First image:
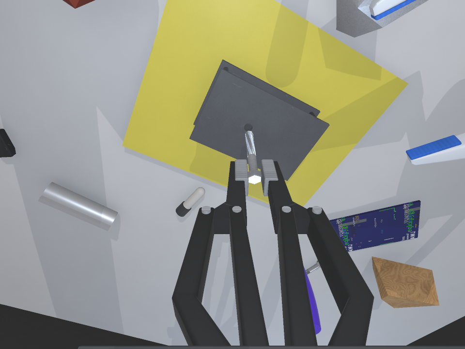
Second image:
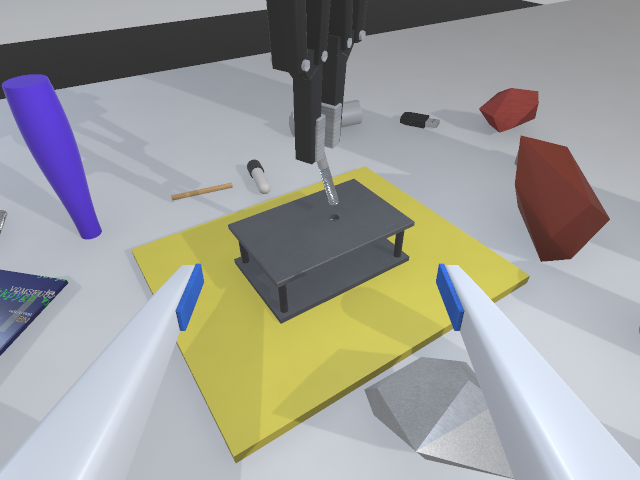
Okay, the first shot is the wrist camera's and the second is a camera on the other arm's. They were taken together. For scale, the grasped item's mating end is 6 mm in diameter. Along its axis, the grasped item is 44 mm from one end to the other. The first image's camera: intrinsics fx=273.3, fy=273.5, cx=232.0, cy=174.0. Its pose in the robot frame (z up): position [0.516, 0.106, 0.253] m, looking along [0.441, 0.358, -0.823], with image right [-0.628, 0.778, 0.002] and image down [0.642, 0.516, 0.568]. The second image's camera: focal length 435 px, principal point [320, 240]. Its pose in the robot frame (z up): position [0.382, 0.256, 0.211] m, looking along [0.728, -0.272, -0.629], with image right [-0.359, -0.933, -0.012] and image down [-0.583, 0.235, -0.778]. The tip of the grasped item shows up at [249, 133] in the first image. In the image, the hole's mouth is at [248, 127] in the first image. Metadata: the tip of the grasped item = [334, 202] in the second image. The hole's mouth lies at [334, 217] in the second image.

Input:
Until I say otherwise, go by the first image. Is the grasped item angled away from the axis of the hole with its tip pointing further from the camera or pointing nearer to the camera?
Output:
nearer

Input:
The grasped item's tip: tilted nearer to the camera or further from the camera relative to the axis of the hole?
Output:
nearer

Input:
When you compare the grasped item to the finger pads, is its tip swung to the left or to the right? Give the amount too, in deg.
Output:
left, 2°
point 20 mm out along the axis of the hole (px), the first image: [249, 139]
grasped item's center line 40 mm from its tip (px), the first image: [253, 174]
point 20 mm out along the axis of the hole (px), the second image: [334, 189]
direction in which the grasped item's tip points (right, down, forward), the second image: [0.27, 0.81, 0.52]
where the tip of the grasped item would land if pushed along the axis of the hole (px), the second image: [334, 217]
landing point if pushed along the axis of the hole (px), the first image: [248, 127]

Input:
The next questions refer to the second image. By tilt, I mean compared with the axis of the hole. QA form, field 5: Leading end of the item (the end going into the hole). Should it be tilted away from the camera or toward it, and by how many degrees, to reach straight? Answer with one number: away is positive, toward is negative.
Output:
6°

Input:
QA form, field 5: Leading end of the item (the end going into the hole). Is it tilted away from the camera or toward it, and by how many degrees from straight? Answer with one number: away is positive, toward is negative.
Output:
-6°
